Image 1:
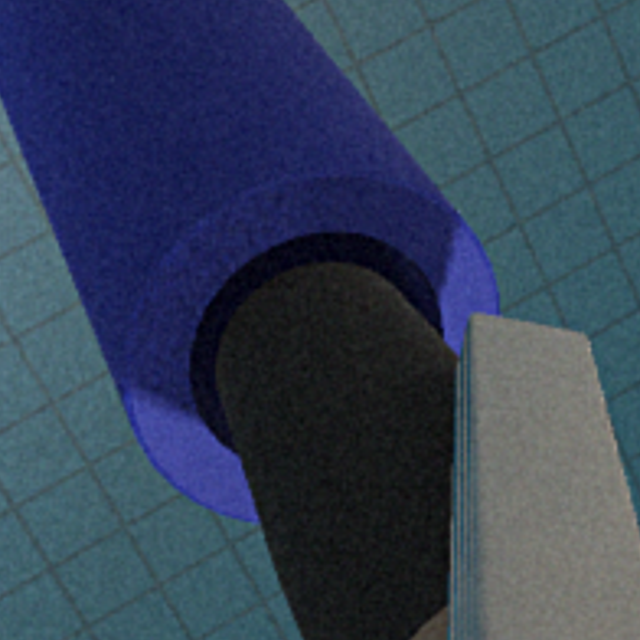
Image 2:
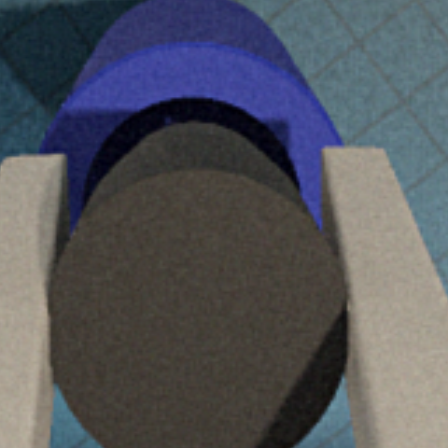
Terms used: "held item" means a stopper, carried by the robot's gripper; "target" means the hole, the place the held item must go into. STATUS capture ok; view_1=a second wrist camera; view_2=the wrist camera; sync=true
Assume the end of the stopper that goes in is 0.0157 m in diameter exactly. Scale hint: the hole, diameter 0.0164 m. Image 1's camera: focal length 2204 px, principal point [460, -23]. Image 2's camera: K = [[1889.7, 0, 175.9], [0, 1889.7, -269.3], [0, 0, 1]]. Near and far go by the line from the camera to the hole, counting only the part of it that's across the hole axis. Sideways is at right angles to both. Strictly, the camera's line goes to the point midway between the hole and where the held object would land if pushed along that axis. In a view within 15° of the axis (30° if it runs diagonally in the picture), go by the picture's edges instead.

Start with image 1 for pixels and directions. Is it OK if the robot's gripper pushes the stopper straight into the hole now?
Yes. It's lined up and straight, so push it straight in.
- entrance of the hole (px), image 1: [318, 353]
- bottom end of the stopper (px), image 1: [316, 357]
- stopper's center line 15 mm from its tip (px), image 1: [389, 480]
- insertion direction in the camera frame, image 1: [-0.33, -0.30, 0.89]
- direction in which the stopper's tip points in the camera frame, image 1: [-0.33, -0.30, 0.89]
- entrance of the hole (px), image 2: [192, 208]
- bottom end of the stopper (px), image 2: [195, 210]
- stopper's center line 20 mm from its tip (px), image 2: [196, 262]
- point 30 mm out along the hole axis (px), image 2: [193, 293]
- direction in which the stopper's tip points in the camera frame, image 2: [0.01, 0.09, 1.00]
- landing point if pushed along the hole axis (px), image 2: [195, 209]
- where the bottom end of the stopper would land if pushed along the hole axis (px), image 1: [316, 356]
